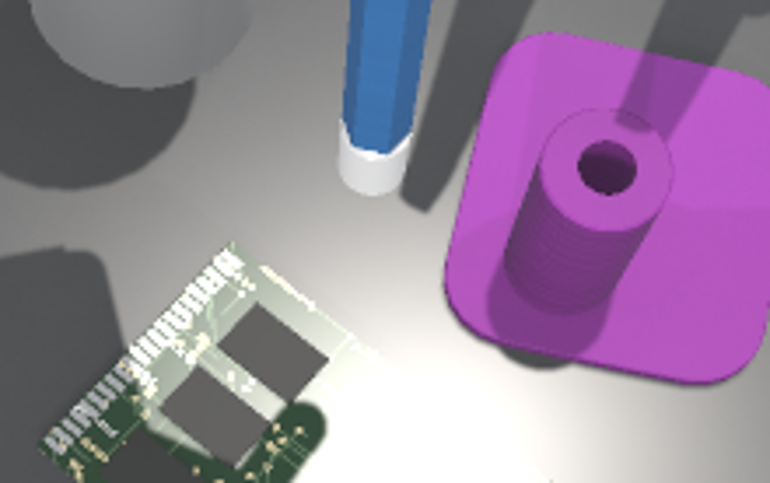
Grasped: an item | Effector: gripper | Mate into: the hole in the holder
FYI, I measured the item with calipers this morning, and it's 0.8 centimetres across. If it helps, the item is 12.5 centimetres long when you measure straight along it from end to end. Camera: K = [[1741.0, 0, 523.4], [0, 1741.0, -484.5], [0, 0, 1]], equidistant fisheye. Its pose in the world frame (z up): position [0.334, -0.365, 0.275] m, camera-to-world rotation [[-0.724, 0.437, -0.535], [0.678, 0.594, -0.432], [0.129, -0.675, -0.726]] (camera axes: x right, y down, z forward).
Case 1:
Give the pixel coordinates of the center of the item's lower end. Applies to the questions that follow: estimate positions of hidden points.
(371, 168)
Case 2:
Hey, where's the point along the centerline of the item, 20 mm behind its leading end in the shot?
(379, 95)
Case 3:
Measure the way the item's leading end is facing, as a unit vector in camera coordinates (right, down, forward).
[-0.12, 0.71, 0.70]
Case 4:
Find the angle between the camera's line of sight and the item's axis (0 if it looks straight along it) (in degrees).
24 degrees
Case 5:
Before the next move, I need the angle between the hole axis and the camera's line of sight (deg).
24 degrees
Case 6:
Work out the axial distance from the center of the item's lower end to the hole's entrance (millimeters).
32.8 mm
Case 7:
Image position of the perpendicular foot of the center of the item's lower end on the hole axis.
(652, 72)
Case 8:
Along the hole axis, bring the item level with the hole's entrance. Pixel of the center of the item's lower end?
(358, 253)
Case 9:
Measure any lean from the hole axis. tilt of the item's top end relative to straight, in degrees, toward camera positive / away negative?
-2°
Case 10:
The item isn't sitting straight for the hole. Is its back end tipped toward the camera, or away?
Away
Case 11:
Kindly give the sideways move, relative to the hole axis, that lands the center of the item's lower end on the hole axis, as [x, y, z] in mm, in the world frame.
[-35.1, 12.7, 0.0]
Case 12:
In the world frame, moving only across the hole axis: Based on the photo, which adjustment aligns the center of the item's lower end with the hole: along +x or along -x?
-x
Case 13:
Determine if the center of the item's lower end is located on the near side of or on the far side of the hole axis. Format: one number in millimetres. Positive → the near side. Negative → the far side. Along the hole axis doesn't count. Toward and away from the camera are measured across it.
23.8
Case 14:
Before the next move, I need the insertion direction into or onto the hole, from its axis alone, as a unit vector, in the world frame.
[0.00, 0.00, -1.00]
